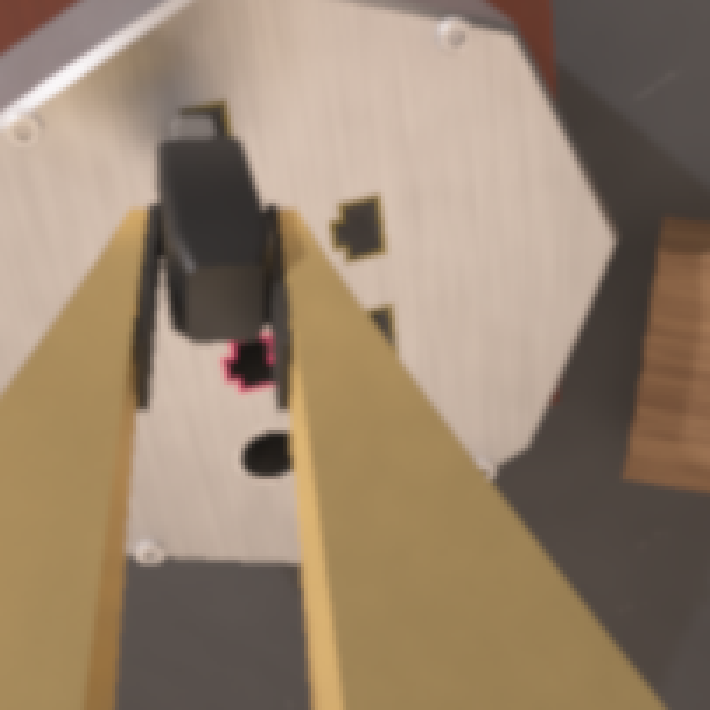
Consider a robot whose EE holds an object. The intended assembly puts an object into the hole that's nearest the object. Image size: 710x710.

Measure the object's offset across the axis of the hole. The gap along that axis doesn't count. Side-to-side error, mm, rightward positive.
-3 mm
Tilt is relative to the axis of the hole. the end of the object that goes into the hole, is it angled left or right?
right
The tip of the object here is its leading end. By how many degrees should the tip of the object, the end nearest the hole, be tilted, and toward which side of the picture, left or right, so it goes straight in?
2° to the left
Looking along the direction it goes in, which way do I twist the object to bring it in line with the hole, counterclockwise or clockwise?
Twist it 10° counterclockwise.
